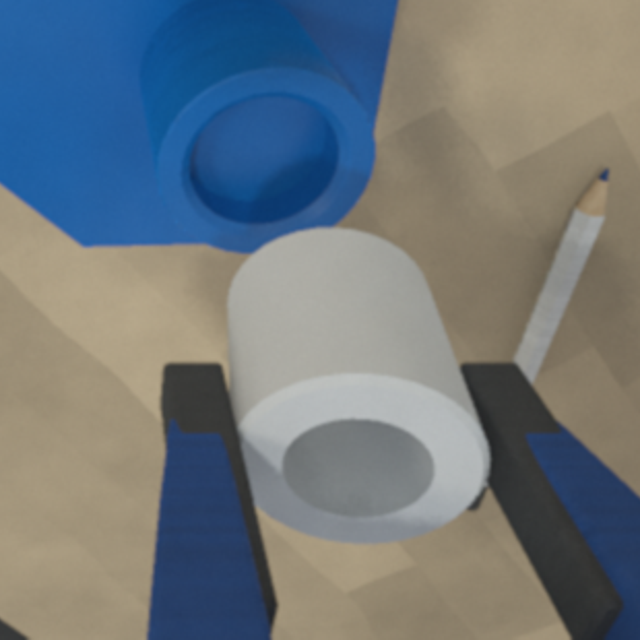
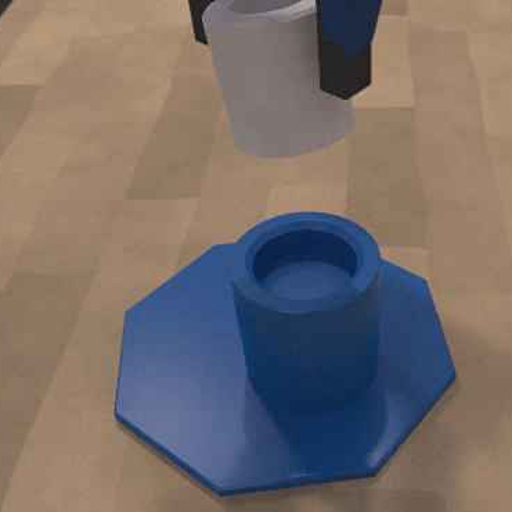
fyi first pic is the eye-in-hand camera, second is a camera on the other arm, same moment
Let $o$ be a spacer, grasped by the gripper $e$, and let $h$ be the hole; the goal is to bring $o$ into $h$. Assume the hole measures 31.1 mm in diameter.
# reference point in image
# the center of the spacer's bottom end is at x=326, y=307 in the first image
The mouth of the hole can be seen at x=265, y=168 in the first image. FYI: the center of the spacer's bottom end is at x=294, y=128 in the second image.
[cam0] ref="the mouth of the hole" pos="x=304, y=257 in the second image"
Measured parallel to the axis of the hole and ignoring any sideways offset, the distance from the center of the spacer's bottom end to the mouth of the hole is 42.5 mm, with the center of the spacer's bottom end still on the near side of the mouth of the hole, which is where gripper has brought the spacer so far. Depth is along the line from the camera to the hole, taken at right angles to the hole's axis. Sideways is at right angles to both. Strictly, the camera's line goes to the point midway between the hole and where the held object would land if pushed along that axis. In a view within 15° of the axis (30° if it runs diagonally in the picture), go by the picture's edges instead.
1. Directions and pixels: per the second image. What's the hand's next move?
Swing the spacer's rear end 7 degrees right and 7 degrees closer to the camera, pivoting on its leading end. Then guide it straight in.
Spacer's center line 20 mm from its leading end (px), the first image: x=344, y=405
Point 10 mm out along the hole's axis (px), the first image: x=277, y=195
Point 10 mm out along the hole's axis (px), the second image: x=302, y=231
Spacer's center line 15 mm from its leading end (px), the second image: x=282, y=68
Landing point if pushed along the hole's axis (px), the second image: x=304, y=258
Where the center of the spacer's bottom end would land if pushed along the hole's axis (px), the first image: x=266, y=168
